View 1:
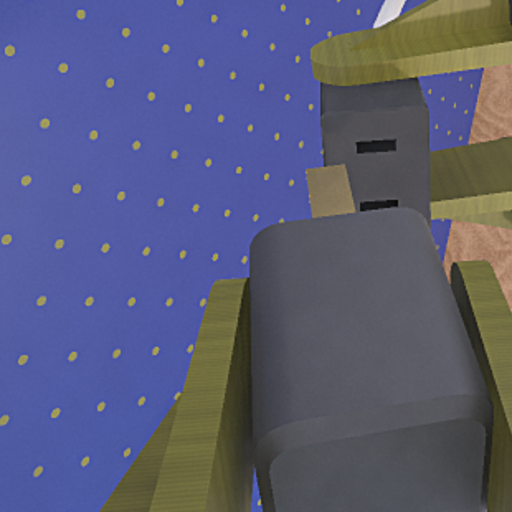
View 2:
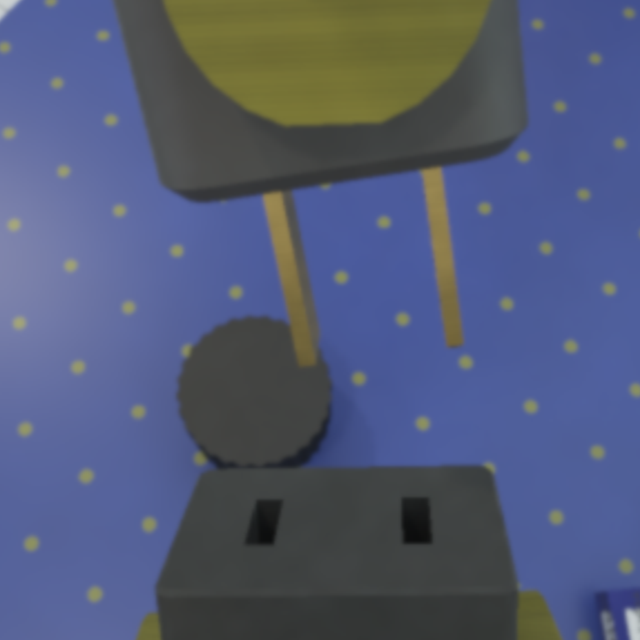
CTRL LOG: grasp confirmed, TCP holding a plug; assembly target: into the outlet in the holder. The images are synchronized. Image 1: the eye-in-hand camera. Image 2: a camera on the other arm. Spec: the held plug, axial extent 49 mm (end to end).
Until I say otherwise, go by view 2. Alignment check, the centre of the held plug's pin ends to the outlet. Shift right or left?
Left
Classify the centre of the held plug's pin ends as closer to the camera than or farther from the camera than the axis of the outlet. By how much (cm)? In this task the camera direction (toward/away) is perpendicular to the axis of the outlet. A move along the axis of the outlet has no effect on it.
Farther, 0.89 cm
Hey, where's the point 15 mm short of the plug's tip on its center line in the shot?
[353, 180]
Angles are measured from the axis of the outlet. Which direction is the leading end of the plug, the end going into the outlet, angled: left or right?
right
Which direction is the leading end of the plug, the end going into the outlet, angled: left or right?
right
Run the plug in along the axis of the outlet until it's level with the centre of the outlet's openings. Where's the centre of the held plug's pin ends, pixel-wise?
[385, 467]
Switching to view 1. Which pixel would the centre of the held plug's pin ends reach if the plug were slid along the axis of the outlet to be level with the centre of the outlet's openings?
[327, 162]
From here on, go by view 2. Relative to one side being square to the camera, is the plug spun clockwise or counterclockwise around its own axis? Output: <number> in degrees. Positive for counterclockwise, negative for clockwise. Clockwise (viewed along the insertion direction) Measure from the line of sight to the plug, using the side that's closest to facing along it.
-4.1
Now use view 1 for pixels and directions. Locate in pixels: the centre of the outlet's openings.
[377, 176]
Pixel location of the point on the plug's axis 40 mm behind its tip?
[367, 425]
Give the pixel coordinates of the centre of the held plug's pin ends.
[327, 199]
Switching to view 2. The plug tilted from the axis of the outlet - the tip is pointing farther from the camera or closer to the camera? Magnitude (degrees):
Farther, 5.3°
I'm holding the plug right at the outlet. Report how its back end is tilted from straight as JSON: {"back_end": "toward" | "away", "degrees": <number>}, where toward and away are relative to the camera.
{"back_end": "toward", "degrees": 5.3}
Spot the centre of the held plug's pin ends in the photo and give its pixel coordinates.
[381, 343]
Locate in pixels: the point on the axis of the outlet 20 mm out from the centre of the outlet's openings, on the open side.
[328, 291]
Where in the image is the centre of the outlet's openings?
[340, 520]
